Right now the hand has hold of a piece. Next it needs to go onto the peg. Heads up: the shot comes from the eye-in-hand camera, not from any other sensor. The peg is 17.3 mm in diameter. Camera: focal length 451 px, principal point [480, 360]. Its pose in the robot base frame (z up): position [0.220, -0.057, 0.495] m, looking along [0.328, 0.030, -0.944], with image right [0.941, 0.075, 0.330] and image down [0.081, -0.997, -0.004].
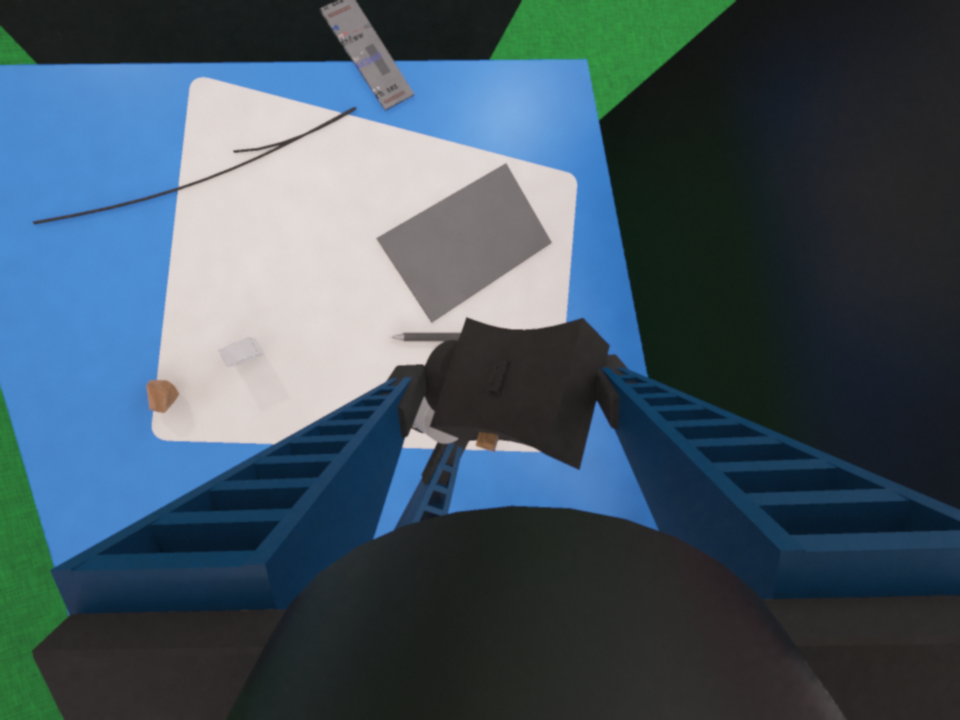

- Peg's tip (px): [446, 421]
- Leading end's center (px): [450, 377]
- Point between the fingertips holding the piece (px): [505, 372]
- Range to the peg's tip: 17.8 cm
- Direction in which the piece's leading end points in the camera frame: [-0.75, -0.07, 0.65]
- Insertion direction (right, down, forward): [-0.32, 0.01, 0.95]
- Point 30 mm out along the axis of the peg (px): [469, 432]
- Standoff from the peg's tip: 9 mm
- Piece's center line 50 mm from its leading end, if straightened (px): [498, 383]
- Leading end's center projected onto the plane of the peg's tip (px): [444, 377]

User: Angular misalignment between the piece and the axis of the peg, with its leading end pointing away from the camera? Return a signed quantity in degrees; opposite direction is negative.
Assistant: -30

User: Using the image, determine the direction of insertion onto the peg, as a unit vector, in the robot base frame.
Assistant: [0.01, 0.00, -1.00]

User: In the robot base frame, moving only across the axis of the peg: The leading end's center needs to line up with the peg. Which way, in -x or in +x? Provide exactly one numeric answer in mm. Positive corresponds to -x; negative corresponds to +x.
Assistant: -2

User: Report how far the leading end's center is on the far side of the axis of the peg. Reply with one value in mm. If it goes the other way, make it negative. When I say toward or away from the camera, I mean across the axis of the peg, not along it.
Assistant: -6

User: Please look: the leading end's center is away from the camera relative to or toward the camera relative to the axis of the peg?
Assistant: Toward

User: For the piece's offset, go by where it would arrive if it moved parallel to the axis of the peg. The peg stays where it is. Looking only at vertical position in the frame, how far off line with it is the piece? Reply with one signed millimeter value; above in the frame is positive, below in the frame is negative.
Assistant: +16 mm

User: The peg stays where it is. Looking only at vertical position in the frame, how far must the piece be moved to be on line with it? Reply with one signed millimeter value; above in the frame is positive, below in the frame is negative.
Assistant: -16 mm

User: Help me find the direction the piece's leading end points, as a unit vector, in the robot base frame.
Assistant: [-0.50, 0.03, -0.87]

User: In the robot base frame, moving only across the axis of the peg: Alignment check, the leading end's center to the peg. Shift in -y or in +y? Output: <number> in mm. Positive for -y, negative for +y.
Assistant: +17

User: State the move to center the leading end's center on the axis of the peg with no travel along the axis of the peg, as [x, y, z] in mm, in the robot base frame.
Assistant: [2.2, -17.2, 0.1]
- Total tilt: 31°
